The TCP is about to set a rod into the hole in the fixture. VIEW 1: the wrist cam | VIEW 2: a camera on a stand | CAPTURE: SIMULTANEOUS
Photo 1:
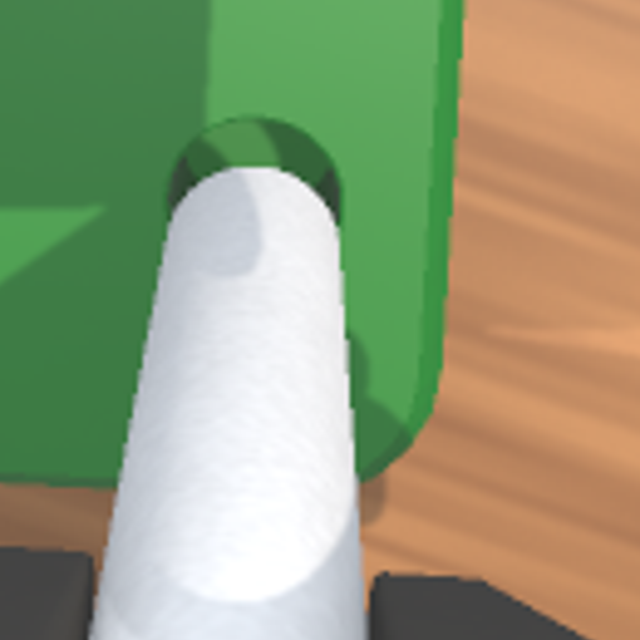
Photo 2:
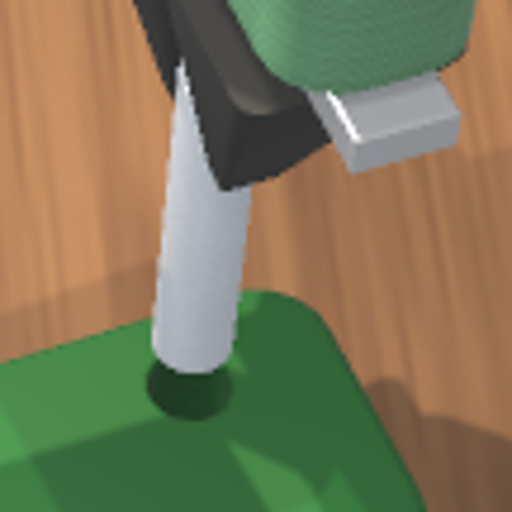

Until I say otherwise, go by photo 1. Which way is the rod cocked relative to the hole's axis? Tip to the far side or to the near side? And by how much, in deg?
0 deg
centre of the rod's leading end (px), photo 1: (252, 249)
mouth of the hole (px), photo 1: (254, 203)
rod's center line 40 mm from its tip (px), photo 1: (231, 608)
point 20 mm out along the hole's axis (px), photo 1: (246, 323)
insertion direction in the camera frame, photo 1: [0.05, -0.19, 0.98]
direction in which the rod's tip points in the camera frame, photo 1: [0.05, -0.19, 0.98]
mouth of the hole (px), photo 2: (190, 384)
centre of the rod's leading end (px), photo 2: (192, 340)
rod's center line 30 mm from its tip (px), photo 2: (208, 192)
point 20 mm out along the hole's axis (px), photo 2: (200, 289)
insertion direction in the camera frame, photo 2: [-0.08, 0.61, 0.79]
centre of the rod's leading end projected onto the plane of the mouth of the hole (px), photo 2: (187, 384)
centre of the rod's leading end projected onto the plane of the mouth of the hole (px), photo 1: (255, 199)
